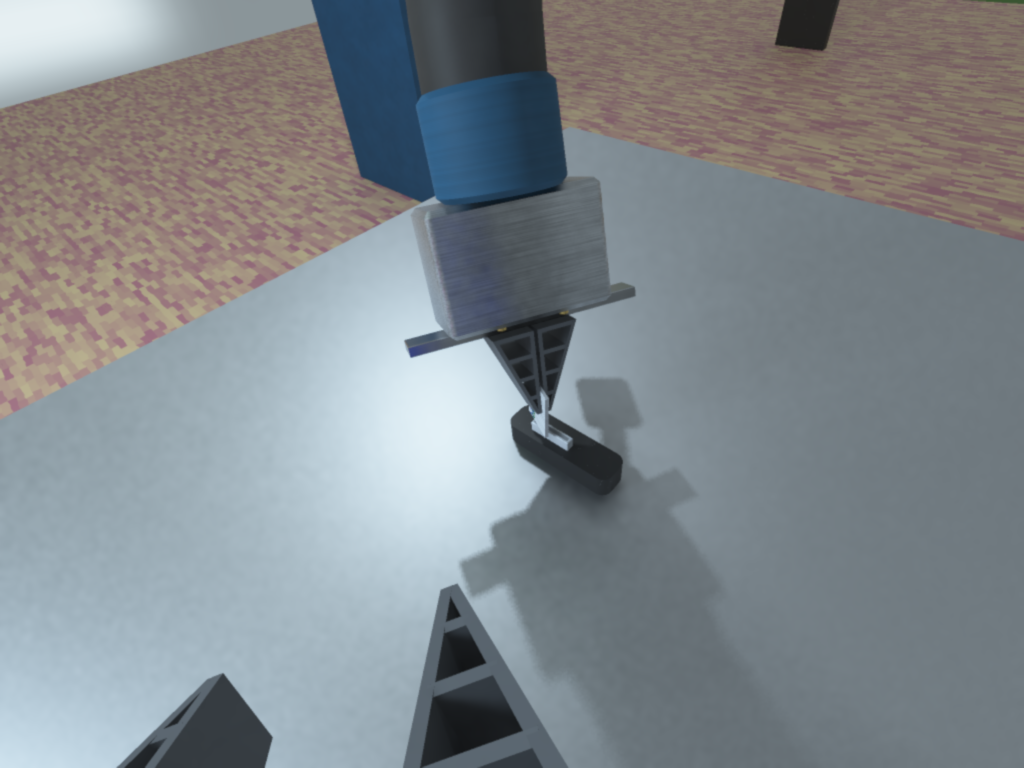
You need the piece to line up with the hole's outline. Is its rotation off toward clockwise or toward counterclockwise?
It's off toward clockwise.
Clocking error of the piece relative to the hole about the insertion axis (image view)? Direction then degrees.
CW 27 deg
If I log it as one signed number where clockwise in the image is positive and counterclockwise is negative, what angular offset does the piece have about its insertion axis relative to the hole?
27°
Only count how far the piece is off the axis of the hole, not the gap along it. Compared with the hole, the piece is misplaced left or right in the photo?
Left
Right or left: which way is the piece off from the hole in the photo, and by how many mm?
Left, 7.6 mm
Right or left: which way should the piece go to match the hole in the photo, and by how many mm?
Right, 7.6 mm
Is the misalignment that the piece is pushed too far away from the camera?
Yes
